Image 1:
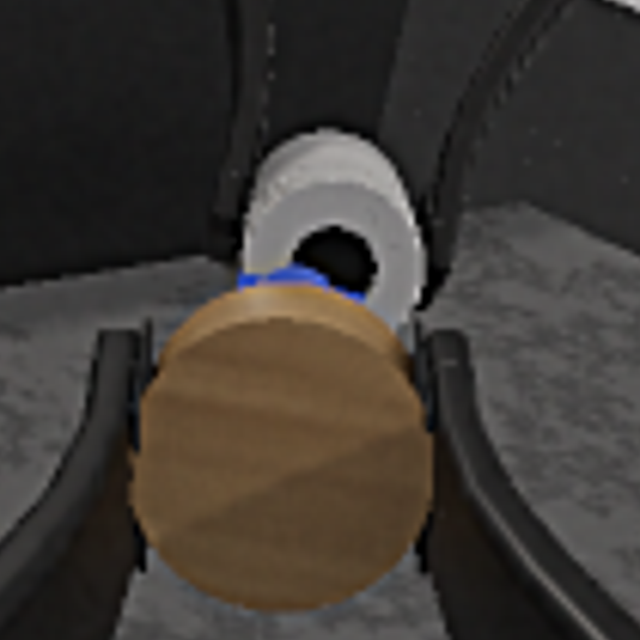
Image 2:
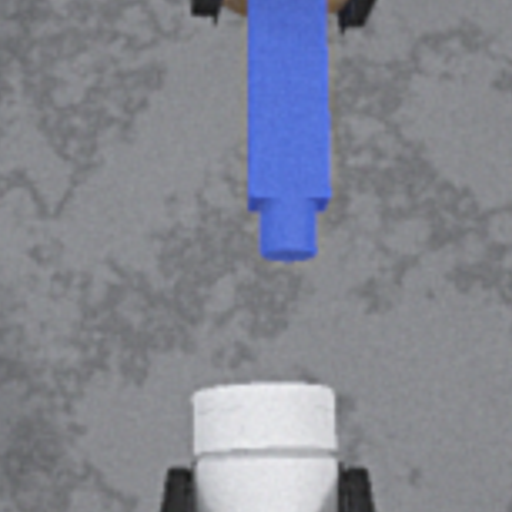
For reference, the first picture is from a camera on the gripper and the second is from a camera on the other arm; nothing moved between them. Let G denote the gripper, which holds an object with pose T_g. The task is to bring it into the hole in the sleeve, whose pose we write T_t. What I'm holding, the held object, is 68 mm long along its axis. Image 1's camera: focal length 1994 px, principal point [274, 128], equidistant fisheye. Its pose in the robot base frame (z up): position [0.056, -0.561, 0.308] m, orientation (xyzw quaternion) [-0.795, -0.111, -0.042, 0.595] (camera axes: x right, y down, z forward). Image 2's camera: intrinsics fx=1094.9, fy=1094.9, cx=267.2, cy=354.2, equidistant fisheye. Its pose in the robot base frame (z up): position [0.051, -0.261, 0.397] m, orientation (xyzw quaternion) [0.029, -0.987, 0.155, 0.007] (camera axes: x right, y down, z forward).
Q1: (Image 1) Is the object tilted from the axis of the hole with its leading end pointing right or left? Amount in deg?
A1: 1° right
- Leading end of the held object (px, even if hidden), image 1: [294, 306]
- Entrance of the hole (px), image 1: [333, 268]
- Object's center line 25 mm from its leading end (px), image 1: [290, 355]
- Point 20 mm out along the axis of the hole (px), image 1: [337, 303]
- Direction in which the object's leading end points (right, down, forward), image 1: [0.03, -0.12, 0.99]
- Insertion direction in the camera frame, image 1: [0.01, -0.14, 0.99]
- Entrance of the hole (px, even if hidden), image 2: [263, 392]
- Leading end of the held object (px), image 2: [288, 255]
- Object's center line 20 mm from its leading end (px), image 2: [287, 148]
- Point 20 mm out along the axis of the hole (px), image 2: [259, 279]
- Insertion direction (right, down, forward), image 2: [0.03, 0.99, -0.16]
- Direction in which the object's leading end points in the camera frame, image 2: [0.01, 0.99, -0.14]
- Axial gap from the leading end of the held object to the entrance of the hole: 0.0242 m
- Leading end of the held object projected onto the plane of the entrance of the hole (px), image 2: [293, 391]
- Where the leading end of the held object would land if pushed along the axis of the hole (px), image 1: [293, 264]
